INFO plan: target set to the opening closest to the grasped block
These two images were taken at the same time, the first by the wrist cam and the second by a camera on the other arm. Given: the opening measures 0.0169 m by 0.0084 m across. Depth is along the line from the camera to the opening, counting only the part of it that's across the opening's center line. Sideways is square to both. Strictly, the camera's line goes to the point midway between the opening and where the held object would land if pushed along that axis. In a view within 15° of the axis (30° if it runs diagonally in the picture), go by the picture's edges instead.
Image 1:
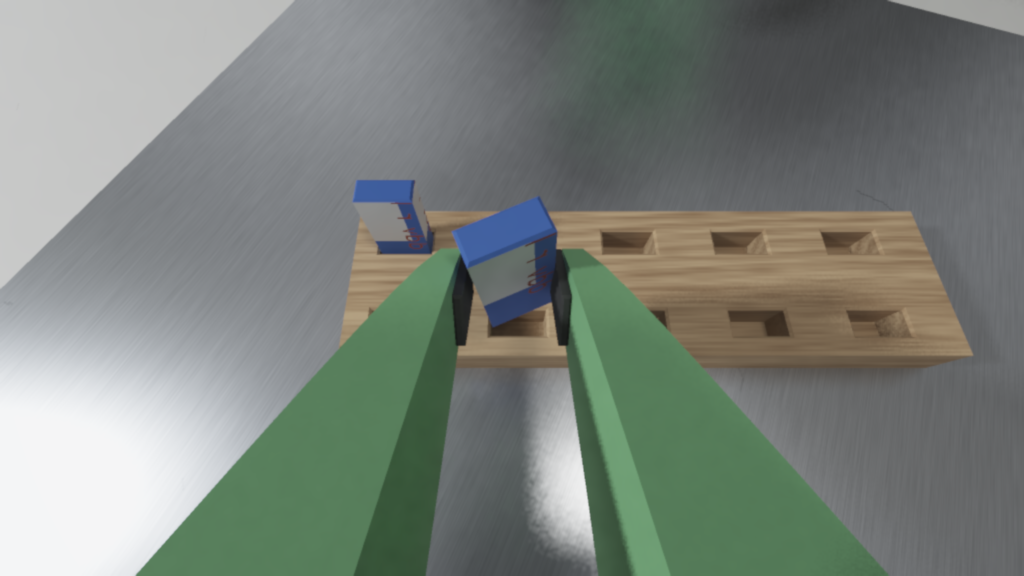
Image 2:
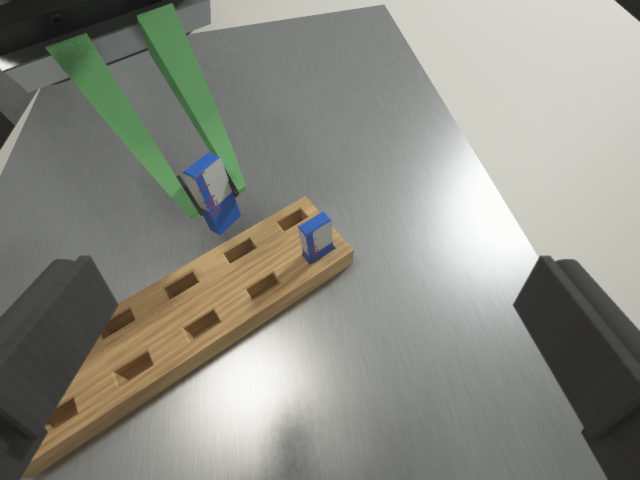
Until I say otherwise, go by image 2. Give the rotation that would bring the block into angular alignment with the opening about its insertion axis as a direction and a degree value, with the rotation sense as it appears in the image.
clockwise 23 deg
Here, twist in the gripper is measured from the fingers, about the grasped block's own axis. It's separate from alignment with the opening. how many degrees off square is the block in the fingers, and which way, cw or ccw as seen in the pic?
23° ccw
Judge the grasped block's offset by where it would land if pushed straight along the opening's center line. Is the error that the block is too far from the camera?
Yes
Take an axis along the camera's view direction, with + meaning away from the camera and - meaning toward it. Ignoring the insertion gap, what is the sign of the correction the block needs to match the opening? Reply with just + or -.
-
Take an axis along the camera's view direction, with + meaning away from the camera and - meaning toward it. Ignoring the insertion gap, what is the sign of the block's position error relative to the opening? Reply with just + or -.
+
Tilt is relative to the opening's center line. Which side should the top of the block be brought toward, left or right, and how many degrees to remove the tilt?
Left, 3°
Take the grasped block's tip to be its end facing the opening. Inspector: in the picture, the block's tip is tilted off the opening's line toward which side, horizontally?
Left
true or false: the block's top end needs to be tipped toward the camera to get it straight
true
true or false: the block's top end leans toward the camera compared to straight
false
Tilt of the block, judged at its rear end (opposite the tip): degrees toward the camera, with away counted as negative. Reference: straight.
-4°
